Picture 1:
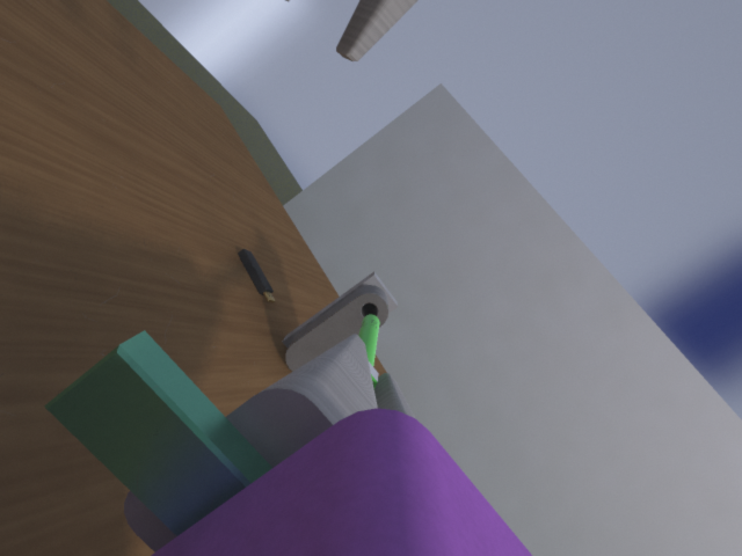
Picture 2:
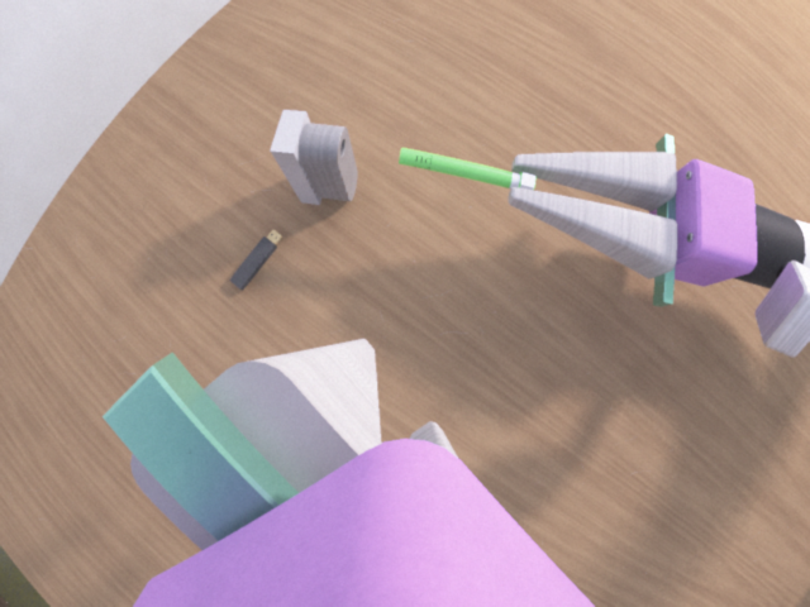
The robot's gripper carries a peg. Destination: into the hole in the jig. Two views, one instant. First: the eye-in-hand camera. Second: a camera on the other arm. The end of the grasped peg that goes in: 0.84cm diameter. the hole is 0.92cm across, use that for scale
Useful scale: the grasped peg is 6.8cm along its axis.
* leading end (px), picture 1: [371, 322]
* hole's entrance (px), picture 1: [369, 311]
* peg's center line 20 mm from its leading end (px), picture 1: [368, 336]
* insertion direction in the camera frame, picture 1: [0.00, -0.20, 0.98]
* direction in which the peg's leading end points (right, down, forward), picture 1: [0.05, -0.20, 0.98]
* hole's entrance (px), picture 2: [342, 148]
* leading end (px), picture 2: [400, 155]
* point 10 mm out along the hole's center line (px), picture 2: [362, 150]
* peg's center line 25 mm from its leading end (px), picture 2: [449, 166]
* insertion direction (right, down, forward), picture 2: [-0.98, -0.17, 0.03]
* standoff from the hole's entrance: 0.0301 m
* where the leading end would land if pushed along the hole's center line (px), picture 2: [341, 147]
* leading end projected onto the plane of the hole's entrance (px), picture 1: [371, 306]

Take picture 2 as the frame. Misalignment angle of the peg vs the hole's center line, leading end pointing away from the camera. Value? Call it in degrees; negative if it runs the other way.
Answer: -1

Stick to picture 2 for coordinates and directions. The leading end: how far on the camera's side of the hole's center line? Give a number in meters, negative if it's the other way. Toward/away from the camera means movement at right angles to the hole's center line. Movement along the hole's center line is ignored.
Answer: 0.0030

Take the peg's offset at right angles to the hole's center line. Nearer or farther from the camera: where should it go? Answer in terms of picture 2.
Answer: farther

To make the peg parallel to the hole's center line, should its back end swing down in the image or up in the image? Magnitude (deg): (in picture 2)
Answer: 3° up

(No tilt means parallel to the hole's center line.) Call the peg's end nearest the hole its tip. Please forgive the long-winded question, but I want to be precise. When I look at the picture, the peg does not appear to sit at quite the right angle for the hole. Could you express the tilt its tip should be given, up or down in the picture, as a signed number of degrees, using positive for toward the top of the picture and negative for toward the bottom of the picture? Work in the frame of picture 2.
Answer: -3°
